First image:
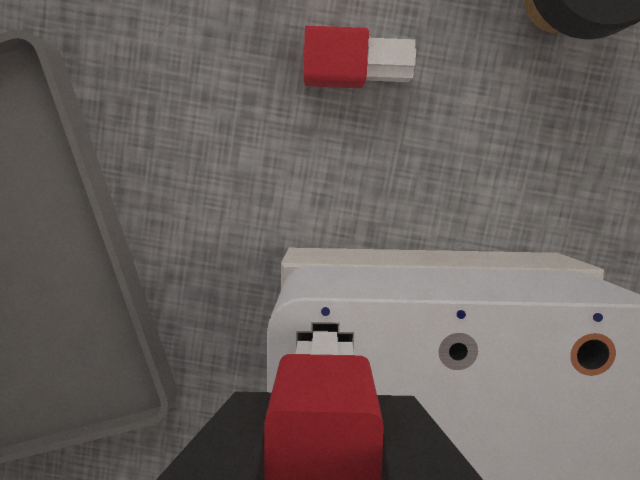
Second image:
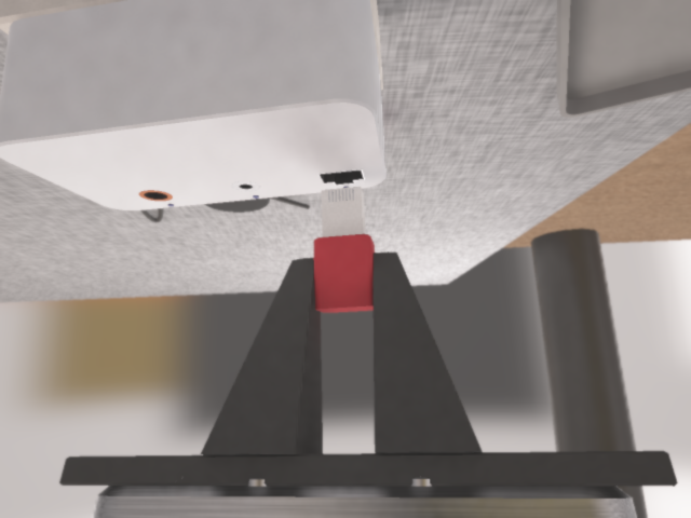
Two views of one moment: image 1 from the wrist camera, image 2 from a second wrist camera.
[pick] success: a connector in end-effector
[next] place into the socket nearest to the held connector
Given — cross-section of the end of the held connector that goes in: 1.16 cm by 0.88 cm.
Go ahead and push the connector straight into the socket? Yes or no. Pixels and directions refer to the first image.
Yes. It's lined up and straight, so push it straight in.
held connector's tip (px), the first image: (324, 355)
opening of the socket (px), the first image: (324, 348)
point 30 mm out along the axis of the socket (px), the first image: (323, 423)
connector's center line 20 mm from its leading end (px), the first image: (323, 403)
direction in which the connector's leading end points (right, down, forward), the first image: [0.02, -0.15, 0.99]
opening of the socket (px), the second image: (341, 176)
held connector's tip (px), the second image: (342, 191)
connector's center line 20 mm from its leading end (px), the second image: (345, 258)
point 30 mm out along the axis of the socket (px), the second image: (346, 276)
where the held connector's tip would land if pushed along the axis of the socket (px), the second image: (342, 177)
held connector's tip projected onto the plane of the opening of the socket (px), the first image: (324, 347)

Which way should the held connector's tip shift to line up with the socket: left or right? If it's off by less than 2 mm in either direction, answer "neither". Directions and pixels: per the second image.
neither
